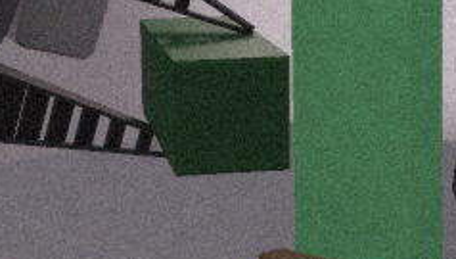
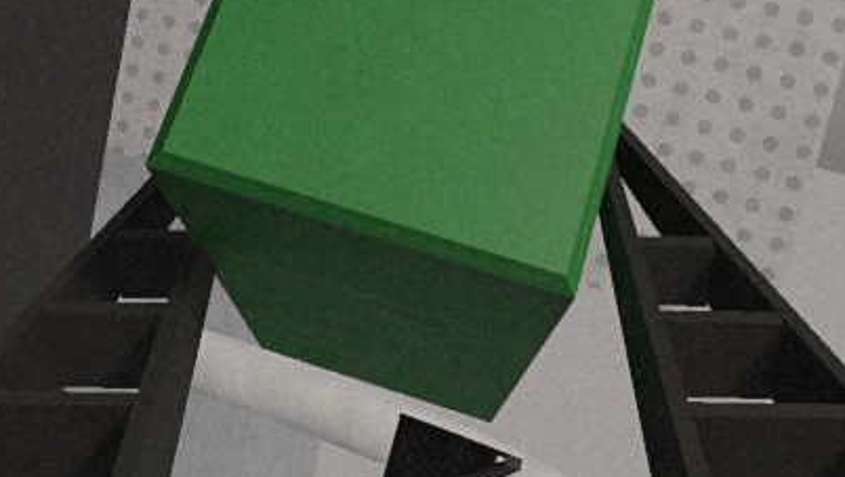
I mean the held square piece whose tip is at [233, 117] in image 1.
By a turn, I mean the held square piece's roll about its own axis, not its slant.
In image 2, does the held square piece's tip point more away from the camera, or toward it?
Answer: away

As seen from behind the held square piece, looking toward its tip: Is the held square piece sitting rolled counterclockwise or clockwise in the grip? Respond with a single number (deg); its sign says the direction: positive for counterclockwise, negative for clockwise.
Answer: -17

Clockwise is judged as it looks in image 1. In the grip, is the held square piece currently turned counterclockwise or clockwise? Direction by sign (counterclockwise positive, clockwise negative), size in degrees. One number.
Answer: 17

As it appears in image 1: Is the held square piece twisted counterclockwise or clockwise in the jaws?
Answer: counterclockwise
